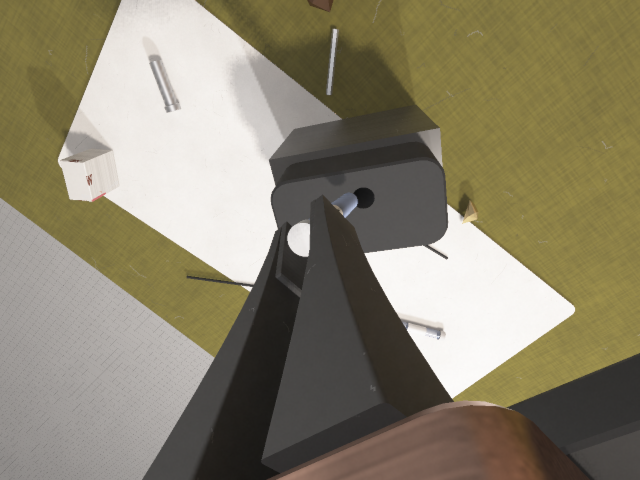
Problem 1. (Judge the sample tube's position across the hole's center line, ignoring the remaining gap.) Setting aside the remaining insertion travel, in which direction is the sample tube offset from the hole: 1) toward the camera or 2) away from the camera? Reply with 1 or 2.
1
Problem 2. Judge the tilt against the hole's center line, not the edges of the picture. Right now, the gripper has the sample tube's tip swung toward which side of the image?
Right
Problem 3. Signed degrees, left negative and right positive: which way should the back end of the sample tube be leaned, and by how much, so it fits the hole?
+9°
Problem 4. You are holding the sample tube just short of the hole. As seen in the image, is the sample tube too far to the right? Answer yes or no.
No
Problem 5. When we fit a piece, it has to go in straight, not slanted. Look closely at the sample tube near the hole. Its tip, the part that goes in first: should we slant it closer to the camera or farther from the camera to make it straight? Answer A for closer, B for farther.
A
